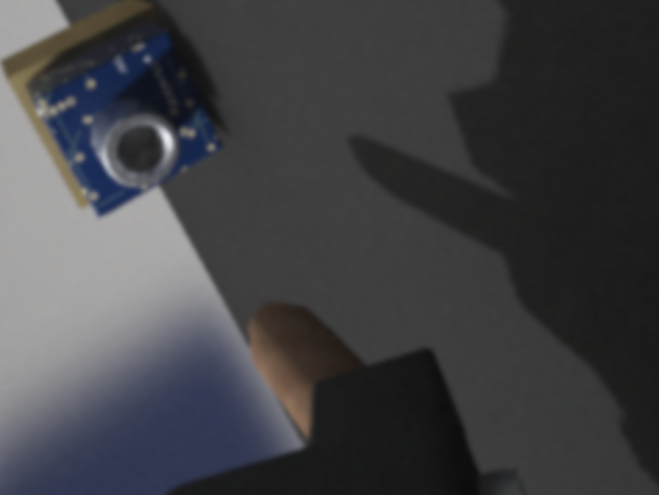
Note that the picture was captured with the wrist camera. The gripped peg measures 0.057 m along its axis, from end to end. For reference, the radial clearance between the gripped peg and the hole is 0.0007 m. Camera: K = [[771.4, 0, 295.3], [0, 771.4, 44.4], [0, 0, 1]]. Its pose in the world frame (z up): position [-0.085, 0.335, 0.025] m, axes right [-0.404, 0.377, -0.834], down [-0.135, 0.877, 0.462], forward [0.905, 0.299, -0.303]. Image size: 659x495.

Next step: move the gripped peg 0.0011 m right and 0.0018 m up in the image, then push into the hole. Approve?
Not yet. Swing the gripped peg's back end 3 degrees down in the image, pivoting on its leading end. Then make that move, and guide it straight in.

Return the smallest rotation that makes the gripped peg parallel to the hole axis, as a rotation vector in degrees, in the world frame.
[0, 1, -3]

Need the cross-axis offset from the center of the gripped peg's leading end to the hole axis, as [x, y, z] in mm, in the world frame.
[0.0, -1.2, -1.7]

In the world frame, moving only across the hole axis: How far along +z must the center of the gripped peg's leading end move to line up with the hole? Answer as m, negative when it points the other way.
-0.0017
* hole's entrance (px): (142,150)
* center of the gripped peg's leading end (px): (270,323)
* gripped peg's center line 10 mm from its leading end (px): (305,362)
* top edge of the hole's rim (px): (141,125)
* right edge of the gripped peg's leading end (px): (291,319)
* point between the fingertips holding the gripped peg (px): (425,489)
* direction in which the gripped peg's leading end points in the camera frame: [-0.39, -0.08, 0.92]
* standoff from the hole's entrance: 0.0709 m
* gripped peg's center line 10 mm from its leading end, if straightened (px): (306,367)
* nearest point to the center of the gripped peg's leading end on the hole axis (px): (279,307)
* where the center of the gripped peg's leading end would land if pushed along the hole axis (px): (137,159)
